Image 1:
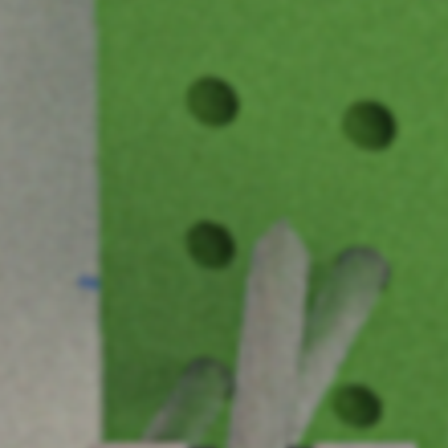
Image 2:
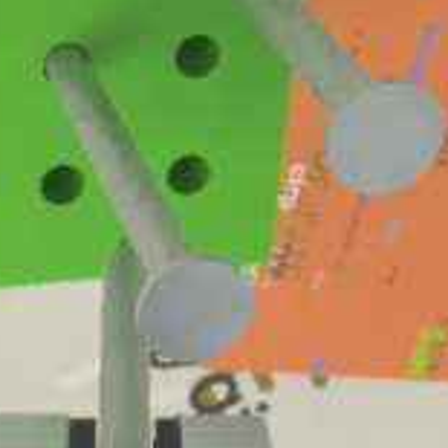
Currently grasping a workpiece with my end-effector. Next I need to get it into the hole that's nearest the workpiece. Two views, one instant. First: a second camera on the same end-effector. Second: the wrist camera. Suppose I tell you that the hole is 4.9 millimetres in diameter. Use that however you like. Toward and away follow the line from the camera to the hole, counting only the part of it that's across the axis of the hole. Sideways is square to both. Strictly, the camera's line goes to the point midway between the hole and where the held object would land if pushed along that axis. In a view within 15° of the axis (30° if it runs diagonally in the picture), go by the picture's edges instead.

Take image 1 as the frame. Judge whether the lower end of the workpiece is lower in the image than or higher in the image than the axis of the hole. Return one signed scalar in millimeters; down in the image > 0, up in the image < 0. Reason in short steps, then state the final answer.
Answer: Tip at (283, 220), hole at (369, 125)
Gap along the axis ≈ 15.2 mm
Pushed straight in, it lands at (336, 142)
Its miss has a component of 19.8 px down in the image
Scale that way ≈ 10.82 px/mm
Offset = 19.8 / 10.82 = 1.8 mm
Answer: 1.8

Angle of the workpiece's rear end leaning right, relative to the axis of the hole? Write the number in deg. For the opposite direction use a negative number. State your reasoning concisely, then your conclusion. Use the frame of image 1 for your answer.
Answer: Tip at (283, 220)
30 mm back along its center line: (263, 421)
If it were straight, that would be at (155, 414)
The difference has a component of 104.4 px right
At about 14.18 px/mm, that's 104.4 / 14.18 = 7.4 mm
Its rear end leans asin(7.4 / 30) = 14° that way, so its tip points left
Answer: 14
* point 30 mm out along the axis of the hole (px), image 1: (262, 292)
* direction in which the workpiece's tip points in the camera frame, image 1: [0.00, -0.44, 0.90]
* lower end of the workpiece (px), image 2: (125, 238)
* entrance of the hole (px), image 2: (62, 185)
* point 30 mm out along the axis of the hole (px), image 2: (133, 342)
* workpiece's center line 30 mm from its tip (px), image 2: (125, 427)
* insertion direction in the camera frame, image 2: [-0.24, -0.50, 0.83]
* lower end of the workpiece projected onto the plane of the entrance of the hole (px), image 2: (89, 166)

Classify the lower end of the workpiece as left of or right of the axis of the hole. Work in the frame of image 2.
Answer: right

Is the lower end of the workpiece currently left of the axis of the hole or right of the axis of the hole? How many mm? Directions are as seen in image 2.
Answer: right, 3.4 mm
